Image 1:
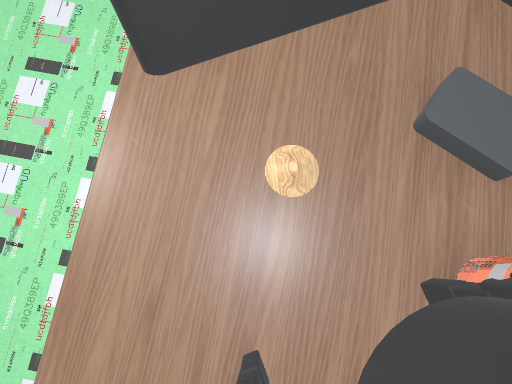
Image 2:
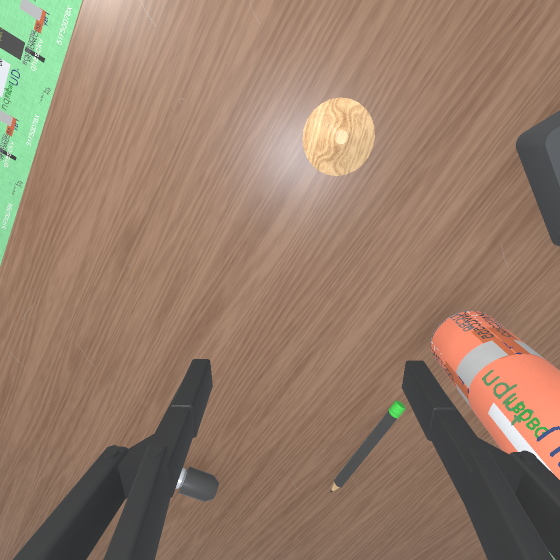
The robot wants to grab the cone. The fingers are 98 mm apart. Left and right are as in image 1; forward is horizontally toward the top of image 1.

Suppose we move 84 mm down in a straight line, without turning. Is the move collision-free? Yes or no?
Yes
